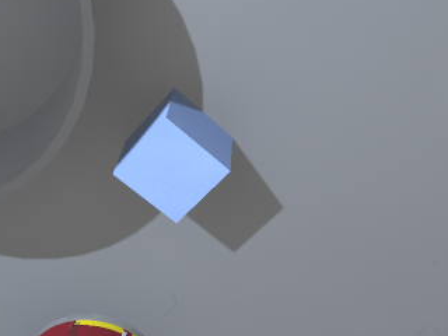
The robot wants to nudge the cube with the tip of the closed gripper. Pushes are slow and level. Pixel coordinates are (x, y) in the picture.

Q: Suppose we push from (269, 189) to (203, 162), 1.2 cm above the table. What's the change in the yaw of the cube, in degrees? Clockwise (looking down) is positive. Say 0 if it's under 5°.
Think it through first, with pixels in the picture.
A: In the picture, it goes mostly left.
The center of mass is at (175, 154). Projected to the push's height, it's at (176, 150).
The push's line passes through the center of mass.
Pushing left, through the center of mass, slides it with almost no turn.
Answer: 0
